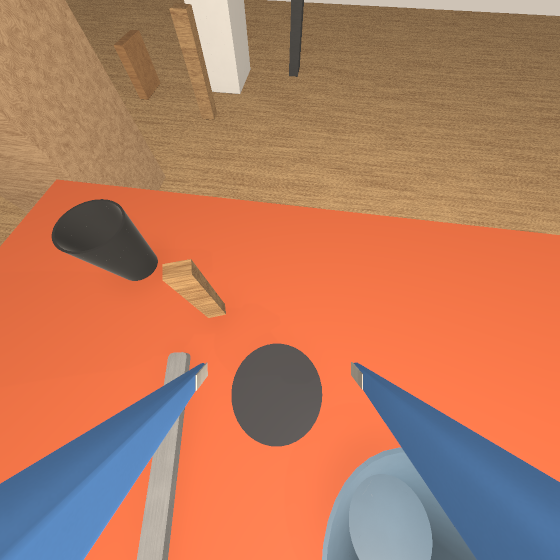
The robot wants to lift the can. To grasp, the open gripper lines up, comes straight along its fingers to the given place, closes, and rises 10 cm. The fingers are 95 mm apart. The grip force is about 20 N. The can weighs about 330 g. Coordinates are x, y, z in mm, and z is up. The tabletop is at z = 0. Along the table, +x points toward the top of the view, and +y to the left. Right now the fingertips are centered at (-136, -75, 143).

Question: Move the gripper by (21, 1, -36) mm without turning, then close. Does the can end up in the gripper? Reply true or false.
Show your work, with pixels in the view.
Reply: Open fingertips: (223, 344) and (333, 343)
Their height above the table: 107 mm
Way in: clear.
The fingers overlap it by 19 mm from their tips.
They meet a corner or a slope.
That's too steep for friction to hold.
Answer: false
